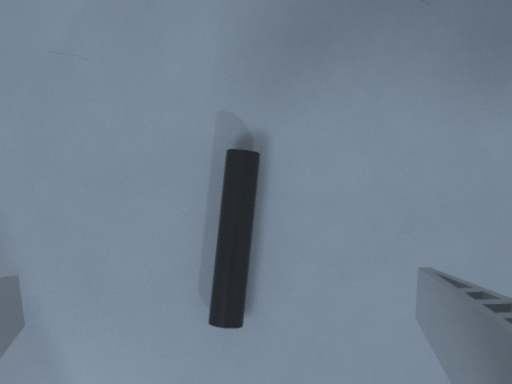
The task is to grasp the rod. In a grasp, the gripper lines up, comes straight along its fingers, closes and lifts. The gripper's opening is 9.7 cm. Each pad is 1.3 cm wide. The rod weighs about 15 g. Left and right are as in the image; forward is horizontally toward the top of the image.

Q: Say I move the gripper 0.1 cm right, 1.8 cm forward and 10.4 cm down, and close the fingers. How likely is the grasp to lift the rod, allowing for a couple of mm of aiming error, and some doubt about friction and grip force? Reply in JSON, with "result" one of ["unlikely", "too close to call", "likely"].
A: {"result": "too close to call"}

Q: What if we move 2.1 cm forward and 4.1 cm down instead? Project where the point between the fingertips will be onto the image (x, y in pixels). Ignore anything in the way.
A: [229, 211]

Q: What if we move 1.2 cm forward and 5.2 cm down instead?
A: [230, 238]

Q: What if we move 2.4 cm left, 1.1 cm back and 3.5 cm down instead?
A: [152, 314]

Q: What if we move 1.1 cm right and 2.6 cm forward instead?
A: [263, 191]

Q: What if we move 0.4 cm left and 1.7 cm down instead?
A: [208, 286]

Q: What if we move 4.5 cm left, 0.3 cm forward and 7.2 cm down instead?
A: [119, 259]

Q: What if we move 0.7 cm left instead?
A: [190, 297]

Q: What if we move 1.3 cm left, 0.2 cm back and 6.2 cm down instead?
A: [198, 274]
